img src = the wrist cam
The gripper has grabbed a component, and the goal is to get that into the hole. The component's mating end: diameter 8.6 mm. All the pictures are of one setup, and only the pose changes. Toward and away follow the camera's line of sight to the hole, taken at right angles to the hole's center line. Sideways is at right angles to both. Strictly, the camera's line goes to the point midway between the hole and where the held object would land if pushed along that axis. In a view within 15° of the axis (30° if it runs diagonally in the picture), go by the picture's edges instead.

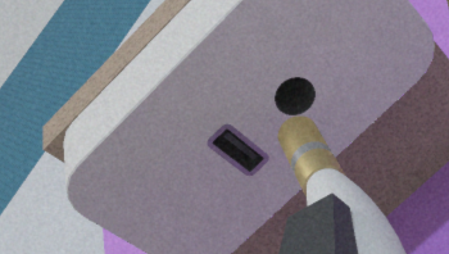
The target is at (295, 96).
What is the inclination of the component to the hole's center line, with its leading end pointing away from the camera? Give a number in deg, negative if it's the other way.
1
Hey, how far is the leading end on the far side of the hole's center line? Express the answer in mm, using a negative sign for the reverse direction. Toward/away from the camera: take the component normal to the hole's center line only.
1.9
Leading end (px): (297, 133)

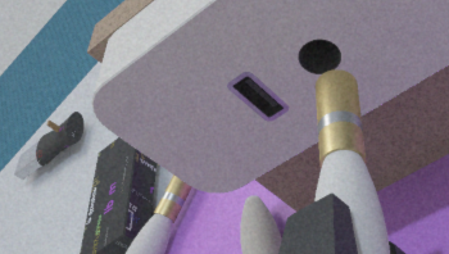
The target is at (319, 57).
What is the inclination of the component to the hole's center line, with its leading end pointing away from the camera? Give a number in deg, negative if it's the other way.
-4
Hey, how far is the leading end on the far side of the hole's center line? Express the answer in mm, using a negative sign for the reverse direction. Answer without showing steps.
-2.3
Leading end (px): (336, 84)

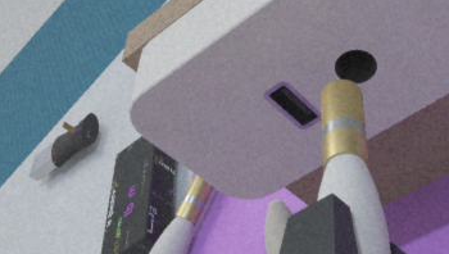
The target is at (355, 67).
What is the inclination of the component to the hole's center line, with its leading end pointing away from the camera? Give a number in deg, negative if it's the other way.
0
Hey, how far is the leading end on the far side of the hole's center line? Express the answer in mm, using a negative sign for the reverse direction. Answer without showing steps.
-2.2
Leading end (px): (341, 94)

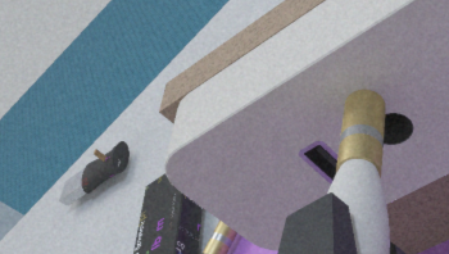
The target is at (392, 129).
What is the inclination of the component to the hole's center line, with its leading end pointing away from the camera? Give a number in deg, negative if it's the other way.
3
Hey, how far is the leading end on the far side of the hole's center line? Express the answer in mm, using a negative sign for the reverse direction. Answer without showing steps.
-8.0
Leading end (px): (365, 105)

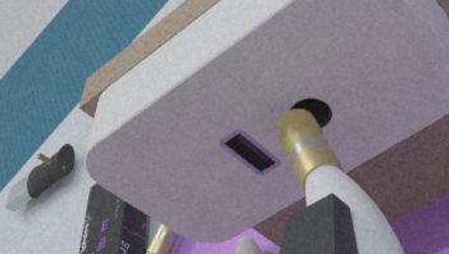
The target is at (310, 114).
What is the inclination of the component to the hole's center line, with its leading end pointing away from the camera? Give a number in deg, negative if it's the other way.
10
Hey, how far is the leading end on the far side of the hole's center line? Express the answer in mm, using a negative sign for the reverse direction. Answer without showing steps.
-1.9
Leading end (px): (295, 125)

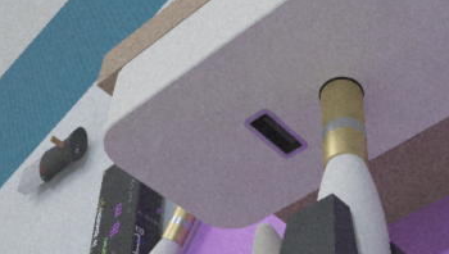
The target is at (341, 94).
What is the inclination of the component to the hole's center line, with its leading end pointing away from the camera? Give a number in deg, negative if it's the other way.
0
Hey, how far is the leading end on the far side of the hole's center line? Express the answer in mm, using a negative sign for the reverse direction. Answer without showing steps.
0.0
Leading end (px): (341, 94)

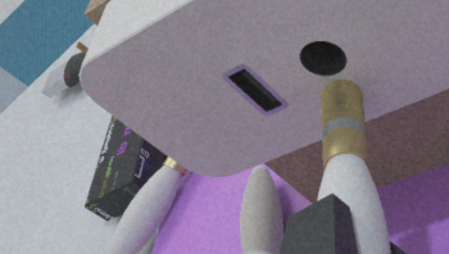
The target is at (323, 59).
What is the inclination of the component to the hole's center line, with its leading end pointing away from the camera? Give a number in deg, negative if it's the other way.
7
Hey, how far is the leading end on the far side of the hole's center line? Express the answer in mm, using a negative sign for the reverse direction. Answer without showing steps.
8.4
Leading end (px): (341, 94)

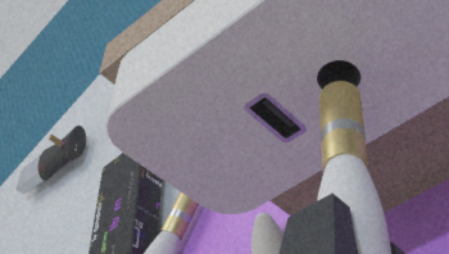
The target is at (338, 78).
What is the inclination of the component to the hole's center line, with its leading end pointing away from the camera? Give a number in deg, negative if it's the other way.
0
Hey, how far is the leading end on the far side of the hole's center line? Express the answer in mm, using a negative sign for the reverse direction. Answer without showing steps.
-0.1
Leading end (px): (339, 96)
